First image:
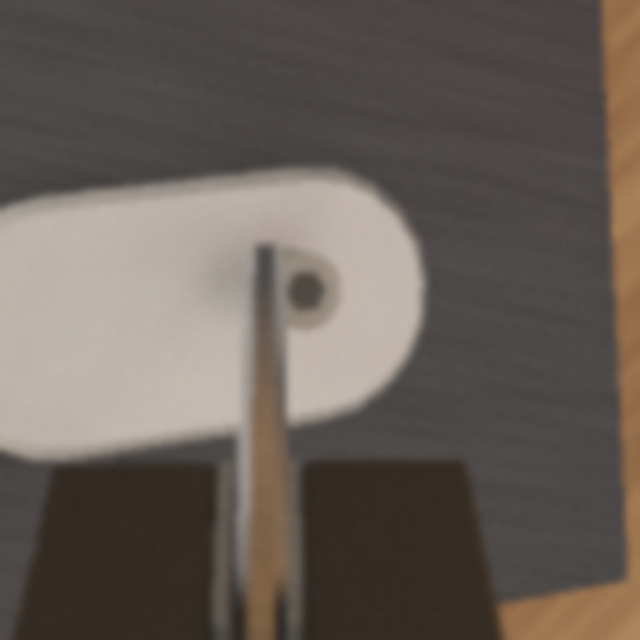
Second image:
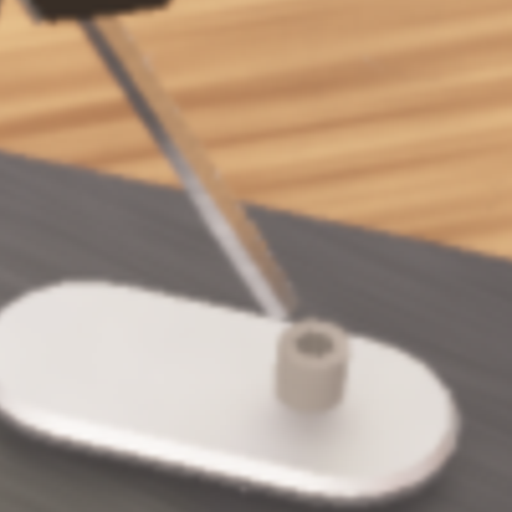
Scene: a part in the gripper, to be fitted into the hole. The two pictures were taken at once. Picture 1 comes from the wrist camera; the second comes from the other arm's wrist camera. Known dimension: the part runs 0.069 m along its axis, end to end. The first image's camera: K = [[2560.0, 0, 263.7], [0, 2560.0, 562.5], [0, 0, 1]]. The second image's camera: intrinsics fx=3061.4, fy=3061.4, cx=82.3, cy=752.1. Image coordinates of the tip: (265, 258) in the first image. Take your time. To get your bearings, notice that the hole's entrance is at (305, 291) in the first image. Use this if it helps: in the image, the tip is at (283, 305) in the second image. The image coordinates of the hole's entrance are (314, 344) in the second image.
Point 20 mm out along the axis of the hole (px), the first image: (420, 317)
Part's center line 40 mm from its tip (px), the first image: (262, 539)
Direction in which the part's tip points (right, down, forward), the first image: [0.00, -0.53, 0.85]
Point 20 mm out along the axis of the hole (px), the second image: (339, 139)
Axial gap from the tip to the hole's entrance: 0.8 mm
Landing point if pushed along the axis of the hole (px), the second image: (283, 313)
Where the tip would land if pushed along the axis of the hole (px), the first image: (261, 257)
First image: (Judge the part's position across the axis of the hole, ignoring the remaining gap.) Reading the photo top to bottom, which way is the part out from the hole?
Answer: Toward the top
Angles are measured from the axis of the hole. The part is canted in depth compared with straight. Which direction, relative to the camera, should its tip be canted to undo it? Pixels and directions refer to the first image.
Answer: Toward the camera
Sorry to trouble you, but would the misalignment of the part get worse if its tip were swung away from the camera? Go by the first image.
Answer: Yes
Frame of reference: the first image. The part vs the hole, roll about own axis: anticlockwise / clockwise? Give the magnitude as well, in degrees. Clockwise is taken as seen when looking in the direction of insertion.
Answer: Hard to tell from this view: somewhere between 21° clockwise and 8° anticlockwise. I'd look again from closer, or from another side.
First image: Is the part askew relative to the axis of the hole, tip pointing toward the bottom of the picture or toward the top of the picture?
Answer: Up
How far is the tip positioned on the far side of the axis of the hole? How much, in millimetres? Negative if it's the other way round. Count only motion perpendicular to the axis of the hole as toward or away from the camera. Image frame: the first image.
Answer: -4.1
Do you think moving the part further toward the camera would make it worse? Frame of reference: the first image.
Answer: Yes
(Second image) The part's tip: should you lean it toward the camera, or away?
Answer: toward
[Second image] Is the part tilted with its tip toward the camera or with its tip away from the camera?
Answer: It's tilted 16° with its tip away from the camera.
